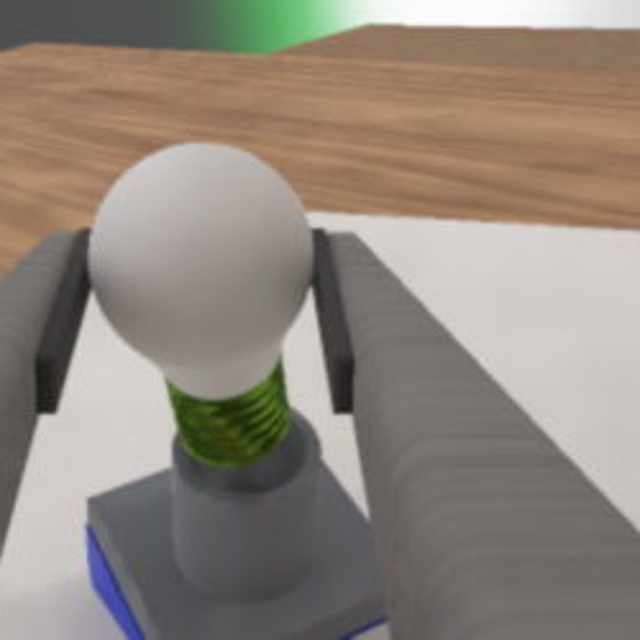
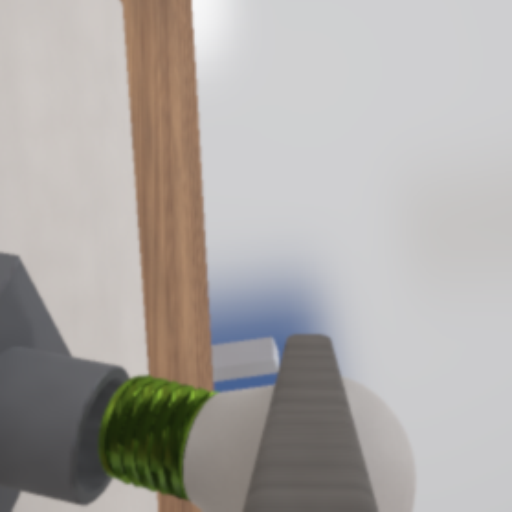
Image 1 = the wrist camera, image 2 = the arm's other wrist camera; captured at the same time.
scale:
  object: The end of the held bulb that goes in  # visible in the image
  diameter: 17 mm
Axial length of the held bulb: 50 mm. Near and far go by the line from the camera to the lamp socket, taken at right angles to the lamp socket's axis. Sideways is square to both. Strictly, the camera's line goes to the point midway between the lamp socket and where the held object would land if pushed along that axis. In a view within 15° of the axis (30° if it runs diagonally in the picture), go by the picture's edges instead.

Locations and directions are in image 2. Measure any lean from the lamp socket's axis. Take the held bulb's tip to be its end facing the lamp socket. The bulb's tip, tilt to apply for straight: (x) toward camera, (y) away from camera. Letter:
x
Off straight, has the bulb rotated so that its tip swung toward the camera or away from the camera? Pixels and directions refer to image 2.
Away from the camera
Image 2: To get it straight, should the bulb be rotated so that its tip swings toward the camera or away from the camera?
Toward the camera
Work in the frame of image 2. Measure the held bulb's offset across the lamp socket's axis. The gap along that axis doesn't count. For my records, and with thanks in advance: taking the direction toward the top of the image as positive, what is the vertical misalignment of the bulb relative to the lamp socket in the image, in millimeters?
+2.0 mm
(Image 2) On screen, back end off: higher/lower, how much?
Lower, 2°
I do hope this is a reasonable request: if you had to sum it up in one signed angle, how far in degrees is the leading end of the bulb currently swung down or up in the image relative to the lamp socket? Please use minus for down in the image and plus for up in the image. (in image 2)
+2°
